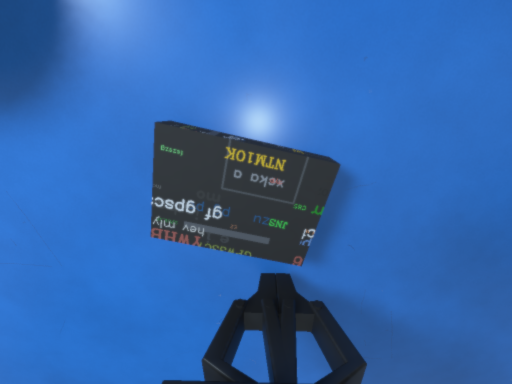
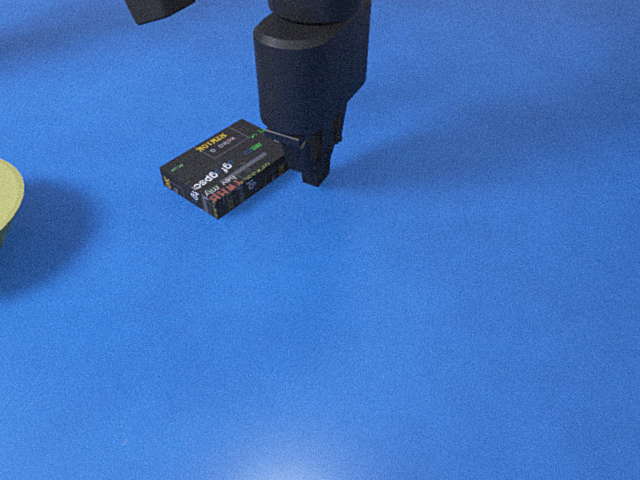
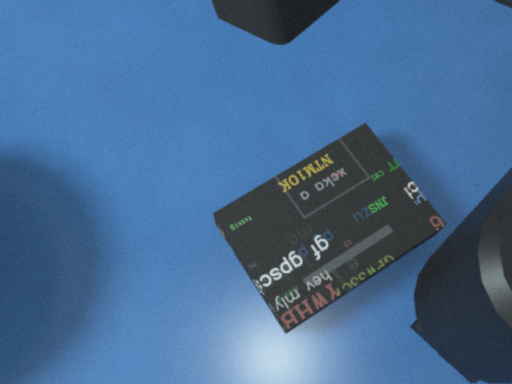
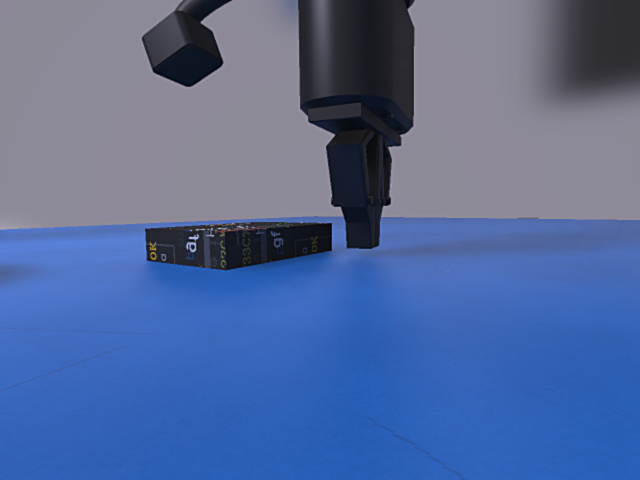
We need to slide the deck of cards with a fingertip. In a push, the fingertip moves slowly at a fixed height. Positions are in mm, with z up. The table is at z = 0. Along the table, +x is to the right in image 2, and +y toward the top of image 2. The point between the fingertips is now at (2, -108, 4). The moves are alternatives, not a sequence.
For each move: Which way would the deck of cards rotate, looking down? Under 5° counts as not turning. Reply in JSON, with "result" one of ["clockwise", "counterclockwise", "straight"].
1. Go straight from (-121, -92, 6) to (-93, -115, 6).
{"result": "counterclockwise"}
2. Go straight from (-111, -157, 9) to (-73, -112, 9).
{"result": "straight"}
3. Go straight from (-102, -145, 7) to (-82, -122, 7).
{"result": "straight"}
